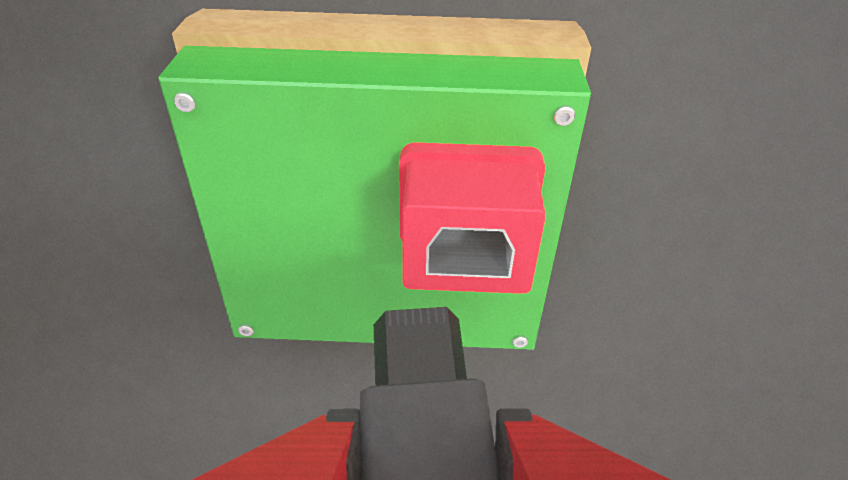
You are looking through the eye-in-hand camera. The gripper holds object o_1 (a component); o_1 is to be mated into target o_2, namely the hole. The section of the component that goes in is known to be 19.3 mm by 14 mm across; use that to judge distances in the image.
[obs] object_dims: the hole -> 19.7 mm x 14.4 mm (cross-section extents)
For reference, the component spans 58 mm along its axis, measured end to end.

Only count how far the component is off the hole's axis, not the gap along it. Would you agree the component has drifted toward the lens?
No

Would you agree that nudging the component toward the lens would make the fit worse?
No

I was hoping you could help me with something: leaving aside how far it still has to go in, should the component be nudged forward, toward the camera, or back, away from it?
forward

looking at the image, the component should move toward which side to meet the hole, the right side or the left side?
the right side

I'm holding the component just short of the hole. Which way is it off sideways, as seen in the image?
Left.

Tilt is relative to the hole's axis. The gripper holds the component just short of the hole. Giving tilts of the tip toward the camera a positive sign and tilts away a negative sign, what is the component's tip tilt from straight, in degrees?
+12°

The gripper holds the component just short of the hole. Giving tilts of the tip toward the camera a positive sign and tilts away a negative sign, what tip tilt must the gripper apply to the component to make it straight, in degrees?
-12°

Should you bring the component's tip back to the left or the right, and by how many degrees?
The right, 7°

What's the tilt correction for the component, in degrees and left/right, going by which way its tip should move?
7° right

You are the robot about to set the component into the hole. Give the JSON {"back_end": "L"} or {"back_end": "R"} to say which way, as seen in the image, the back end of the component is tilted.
{"back_end": "R"}
